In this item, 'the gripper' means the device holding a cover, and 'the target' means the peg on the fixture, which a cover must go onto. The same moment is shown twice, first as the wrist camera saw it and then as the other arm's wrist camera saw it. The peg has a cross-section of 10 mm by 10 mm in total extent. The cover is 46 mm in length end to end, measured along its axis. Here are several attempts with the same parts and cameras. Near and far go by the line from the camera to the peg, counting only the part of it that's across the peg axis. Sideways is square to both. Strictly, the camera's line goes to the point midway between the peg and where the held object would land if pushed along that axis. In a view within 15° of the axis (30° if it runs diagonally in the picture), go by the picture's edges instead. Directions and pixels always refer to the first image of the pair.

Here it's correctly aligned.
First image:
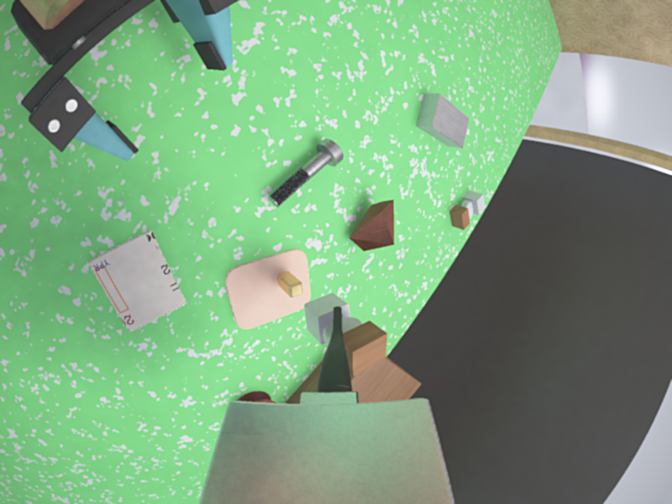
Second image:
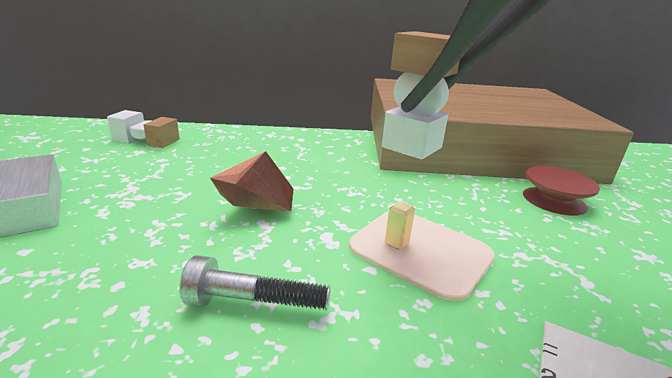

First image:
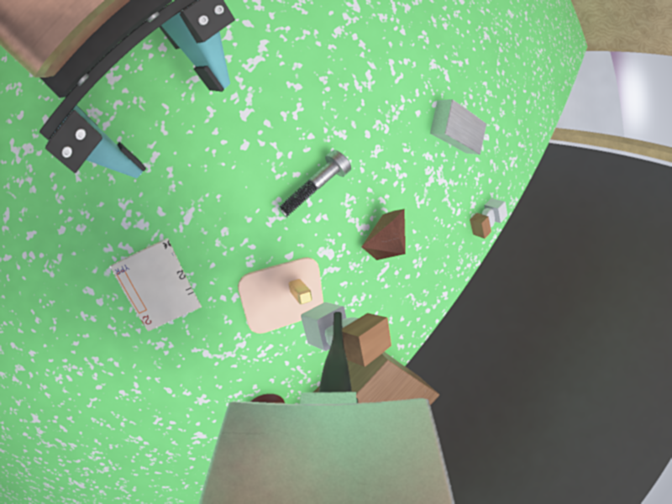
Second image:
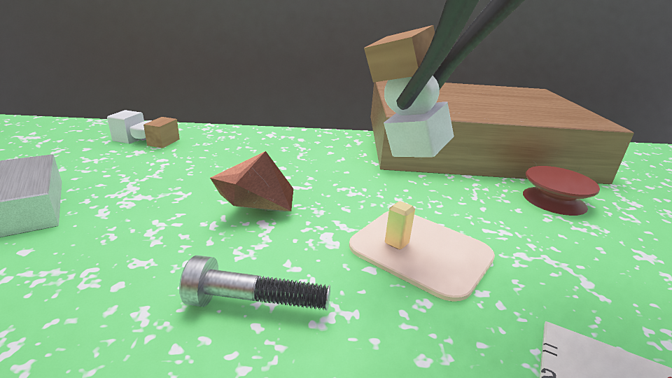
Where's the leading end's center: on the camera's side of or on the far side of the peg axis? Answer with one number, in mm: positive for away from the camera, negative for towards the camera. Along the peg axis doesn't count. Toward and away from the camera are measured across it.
-2.8
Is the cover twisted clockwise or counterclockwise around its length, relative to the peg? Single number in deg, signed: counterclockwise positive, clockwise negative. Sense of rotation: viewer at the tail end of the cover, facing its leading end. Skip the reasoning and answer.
-1
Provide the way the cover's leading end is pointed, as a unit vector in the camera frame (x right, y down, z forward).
[-0.67, -0.04, 0.74]

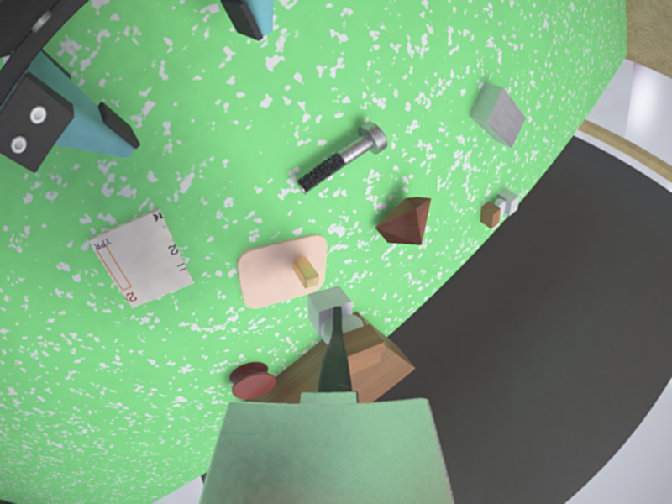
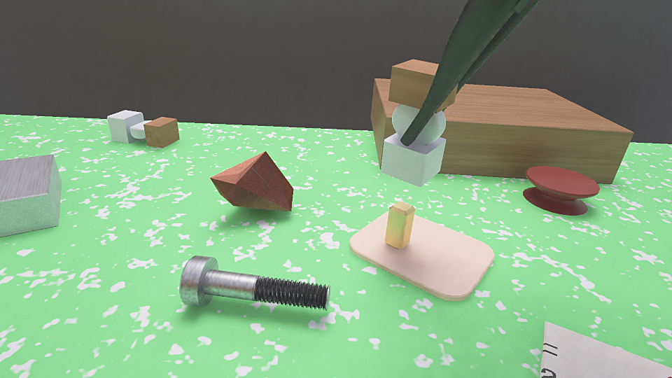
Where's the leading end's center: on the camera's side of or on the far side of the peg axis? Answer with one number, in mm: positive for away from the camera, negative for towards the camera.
-1.3
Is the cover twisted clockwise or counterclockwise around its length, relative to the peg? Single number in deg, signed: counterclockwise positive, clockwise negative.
0
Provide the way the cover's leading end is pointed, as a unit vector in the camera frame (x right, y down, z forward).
[-0.45, -0.50, 0.74]

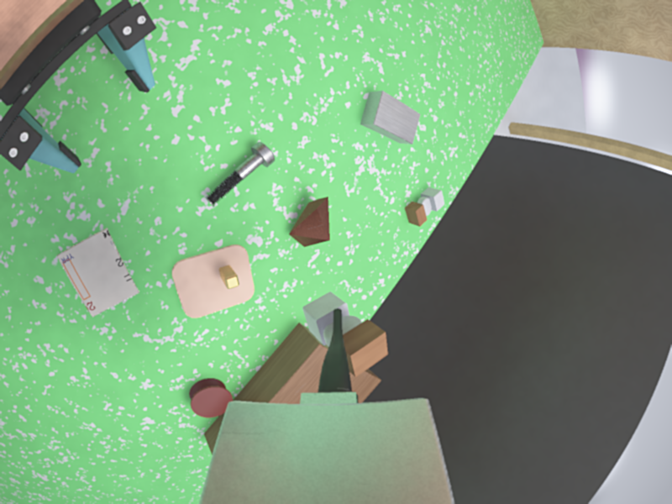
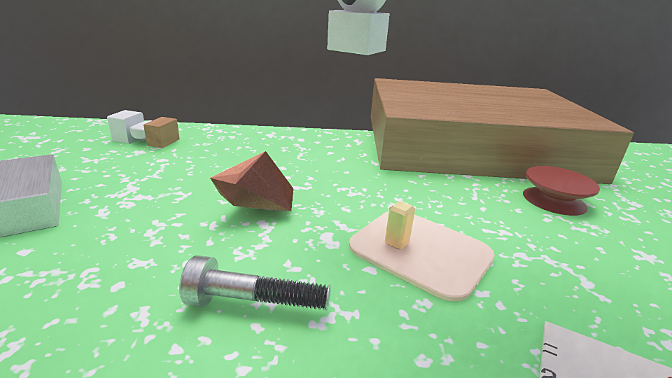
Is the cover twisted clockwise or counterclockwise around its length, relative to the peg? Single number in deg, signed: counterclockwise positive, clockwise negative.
+9
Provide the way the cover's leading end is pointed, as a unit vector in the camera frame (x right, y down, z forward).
[-0.56, -0.33, 0.76]

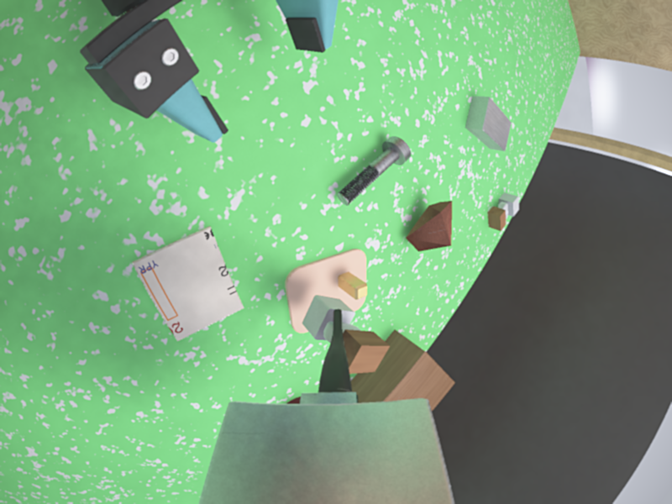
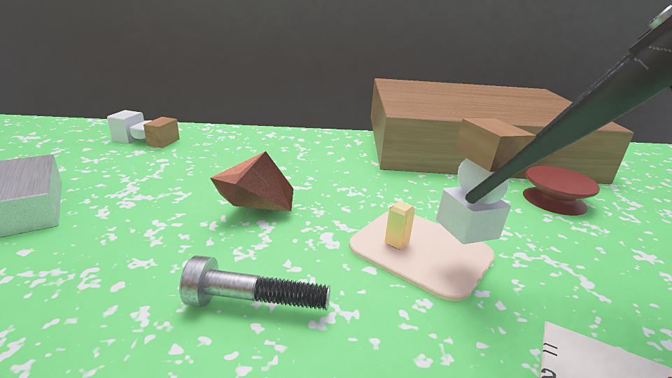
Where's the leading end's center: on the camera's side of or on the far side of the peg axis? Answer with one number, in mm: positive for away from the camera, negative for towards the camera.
-18.7
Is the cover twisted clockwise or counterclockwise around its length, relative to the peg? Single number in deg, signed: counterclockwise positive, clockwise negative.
-31
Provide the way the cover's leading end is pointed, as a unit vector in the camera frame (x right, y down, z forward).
[-0.54, -0.39, 0.75]

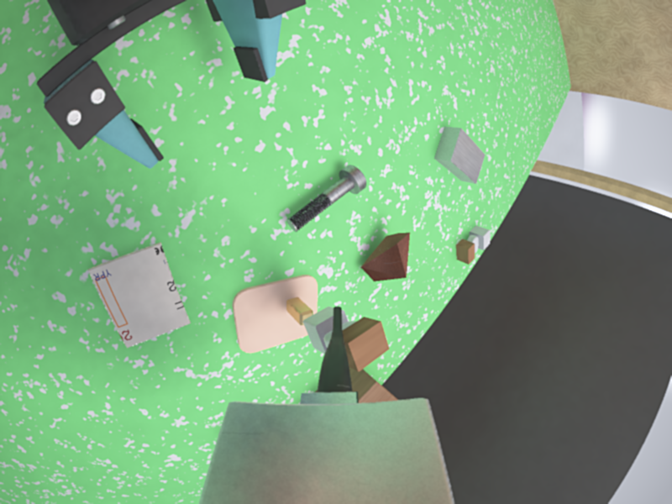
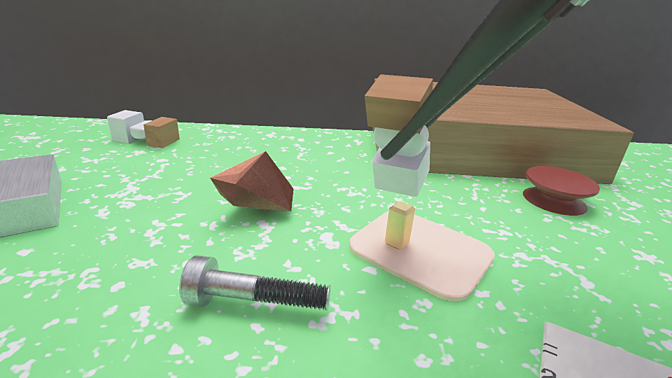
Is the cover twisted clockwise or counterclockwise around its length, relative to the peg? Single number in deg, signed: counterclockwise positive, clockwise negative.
+12
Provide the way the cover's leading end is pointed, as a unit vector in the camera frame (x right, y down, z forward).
[-0.55, 0.00, 0.84]
